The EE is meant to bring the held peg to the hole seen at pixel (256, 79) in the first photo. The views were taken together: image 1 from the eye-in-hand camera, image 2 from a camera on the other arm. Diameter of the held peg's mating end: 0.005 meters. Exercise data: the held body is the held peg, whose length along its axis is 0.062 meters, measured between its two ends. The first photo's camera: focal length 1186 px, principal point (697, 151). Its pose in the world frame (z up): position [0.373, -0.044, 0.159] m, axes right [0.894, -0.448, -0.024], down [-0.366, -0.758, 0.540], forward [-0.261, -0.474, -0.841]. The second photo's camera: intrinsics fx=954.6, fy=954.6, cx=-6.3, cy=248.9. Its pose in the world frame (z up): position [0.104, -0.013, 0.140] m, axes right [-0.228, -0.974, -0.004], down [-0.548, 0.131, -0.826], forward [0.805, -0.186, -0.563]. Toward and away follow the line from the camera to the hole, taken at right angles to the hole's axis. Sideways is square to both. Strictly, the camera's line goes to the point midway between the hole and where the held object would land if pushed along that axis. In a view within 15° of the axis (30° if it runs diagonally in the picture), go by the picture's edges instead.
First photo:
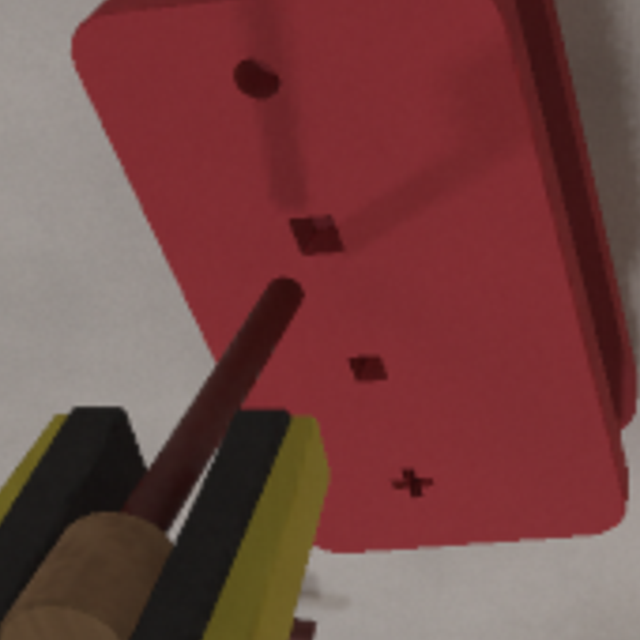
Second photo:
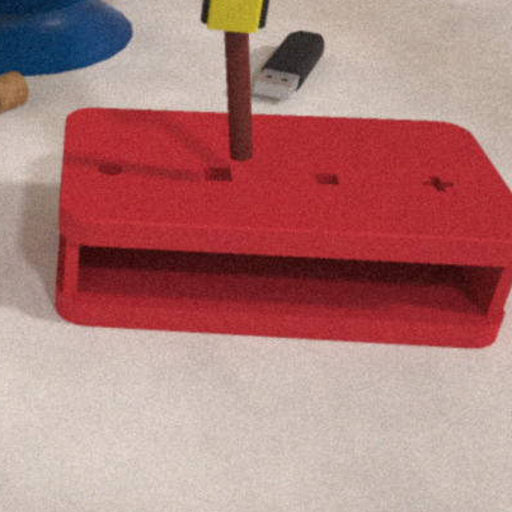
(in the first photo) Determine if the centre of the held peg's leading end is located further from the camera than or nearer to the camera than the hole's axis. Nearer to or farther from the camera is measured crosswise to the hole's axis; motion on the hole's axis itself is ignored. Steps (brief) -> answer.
The first photo: tip at (285, 293), hole at (256, 79)
The second photo: tip at (241, 156), hole at (110, 169)
Let g be the gap along the axis, d the offset away from the first photo's camera, and s the offset to the right in the first photo
s ≈ 16.5 mm
In the first photo it looks 22.2 mm out along the axis: 0.59 g + 0.81 d - 0.07 s = 22.2
In the second photo it looks 4.8 mm out along the axis: 0.87 g - 0.31 d + 0.38 s = 4.8
Solving: g = 6.8 mm, d = 23.9 mm
Final answer: further

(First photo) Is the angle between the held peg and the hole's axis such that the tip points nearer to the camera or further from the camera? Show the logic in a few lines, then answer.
If it were straight, the held peg would be seen about 44° from end-on
It's seen about 34° from end-on
Its rear end leans 44 - 34 = 10° nearer to the camera, so its tip points further from the camera
Final answer: further
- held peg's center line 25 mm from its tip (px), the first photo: (219, 401)
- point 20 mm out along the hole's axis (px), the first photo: (196, 166)
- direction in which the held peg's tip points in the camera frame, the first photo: [-0.01, -0.39, 0.92]
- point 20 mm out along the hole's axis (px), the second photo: (116, 90)
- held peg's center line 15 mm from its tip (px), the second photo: (238, 93)
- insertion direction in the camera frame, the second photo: [0.00, 0.83, 0.56]
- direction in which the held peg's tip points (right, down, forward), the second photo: [0.16, 0.86, 0.49]
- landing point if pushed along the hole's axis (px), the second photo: (237, 182)
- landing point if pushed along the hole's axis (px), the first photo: (300, 261)
